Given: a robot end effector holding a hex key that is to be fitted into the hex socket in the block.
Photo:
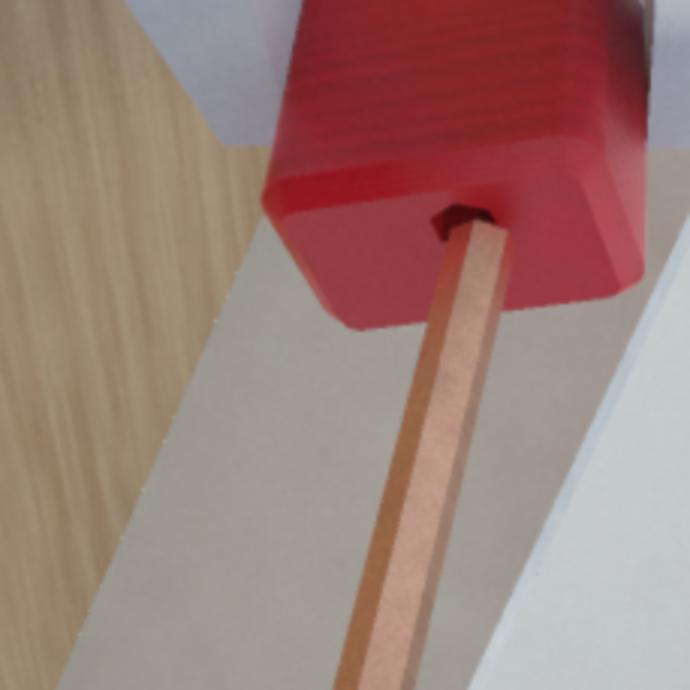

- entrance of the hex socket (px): (465, 226)
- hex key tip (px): (484, 236)
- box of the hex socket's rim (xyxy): [430, 203, 499, 248]
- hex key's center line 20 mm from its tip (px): (431, 453)
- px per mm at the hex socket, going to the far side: 7.8
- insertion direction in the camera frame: [0.03, -0.76, 0.64]
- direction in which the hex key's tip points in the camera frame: [0.17, -0.82, 0.55]
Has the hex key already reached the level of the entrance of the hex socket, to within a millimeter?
yes
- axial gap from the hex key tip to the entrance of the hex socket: 1 mm
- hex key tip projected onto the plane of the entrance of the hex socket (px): (485, 227)
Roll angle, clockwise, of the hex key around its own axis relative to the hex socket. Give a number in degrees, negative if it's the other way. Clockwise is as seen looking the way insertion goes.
4
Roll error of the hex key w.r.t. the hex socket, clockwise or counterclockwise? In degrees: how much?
clockwise, 4°
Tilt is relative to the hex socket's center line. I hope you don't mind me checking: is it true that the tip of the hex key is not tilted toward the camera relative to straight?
No
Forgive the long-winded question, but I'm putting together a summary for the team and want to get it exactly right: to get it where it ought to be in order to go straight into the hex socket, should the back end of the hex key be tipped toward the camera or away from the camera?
Toward
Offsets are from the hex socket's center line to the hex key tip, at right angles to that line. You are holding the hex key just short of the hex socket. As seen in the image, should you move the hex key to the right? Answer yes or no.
No
